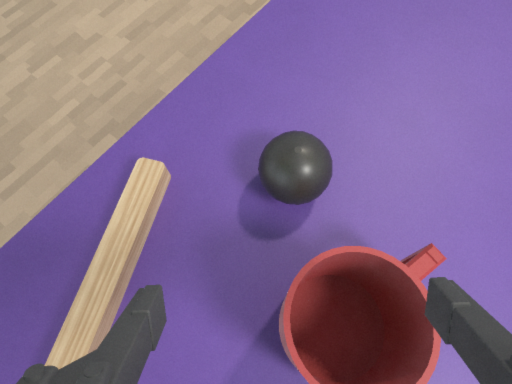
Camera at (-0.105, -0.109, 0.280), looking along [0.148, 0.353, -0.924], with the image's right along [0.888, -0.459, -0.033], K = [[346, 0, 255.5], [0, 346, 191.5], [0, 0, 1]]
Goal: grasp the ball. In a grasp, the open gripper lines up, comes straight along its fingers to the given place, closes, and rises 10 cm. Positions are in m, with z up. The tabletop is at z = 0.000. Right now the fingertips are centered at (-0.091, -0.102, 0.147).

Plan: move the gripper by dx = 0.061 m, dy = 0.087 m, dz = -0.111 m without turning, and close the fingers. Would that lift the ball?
Yes.

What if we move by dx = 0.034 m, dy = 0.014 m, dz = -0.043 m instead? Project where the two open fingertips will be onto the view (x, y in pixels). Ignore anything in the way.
(239, 252) and (428, 246)

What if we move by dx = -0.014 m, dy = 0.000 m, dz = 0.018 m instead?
(107, 320) and (413, 312)

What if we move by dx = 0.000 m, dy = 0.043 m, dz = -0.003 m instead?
(128, 208) and (357, 200)

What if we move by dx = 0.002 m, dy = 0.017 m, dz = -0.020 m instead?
(167, 268) and (386, 262)

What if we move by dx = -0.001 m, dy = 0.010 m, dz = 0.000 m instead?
(151, 279) and (406, 272)

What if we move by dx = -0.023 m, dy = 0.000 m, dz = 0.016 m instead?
(84, 333) and (387, 326)

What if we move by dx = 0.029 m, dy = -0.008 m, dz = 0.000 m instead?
(244, 286) and (504, 279)
